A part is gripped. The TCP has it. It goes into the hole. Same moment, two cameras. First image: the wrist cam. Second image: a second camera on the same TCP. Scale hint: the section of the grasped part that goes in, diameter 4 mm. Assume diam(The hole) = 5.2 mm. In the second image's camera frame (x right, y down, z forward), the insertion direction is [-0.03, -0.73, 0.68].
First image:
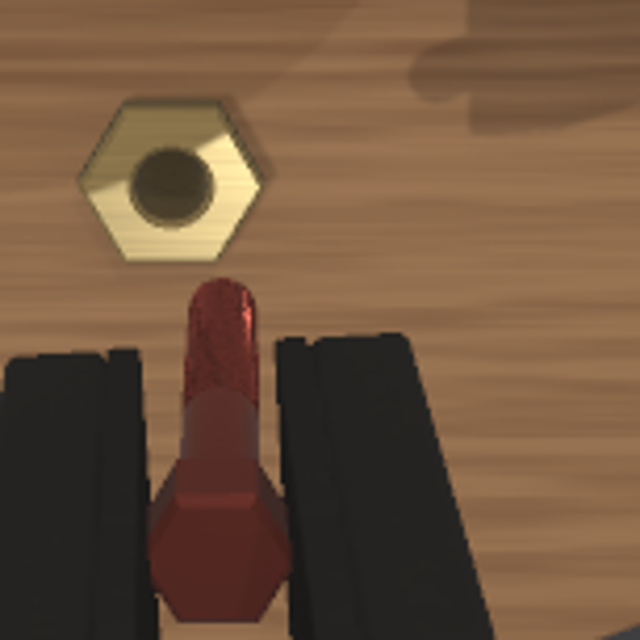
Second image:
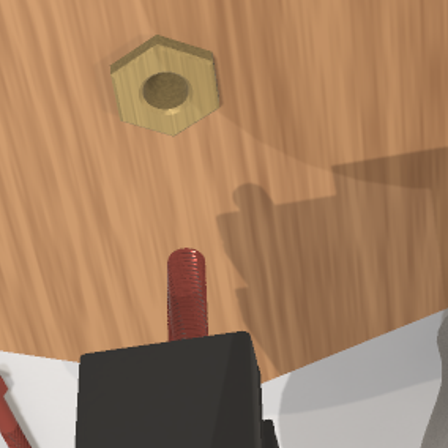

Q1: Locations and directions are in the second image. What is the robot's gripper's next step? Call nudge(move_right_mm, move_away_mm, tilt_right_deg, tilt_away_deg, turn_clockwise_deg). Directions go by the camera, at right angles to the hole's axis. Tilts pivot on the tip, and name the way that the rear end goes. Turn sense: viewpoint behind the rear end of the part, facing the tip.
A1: nudge(-1.2, -2.4, 1, 3, 0)
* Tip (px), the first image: (223, 309)
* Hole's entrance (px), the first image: (171, 187)
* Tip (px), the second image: (186, 261)
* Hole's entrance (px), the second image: (165, 93)
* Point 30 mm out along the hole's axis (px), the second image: (175, 284)
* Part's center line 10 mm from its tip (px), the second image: (187, 329)
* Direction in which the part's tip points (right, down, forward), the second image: [-0.01, -0.70, 0.71]
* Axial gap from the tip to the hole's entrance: 24.4 mm
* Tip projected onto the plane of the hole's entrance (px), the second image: (177, 110)
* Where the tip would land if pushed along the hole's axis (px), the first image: (207, 173)
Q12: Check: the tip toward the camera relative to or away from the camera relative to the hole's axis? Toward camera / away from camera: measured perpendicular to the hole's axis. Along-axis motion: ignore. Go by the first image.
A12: Toward
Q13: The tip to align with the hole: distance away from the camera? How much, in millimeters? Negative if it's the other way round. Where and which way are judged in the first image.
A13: +0.8
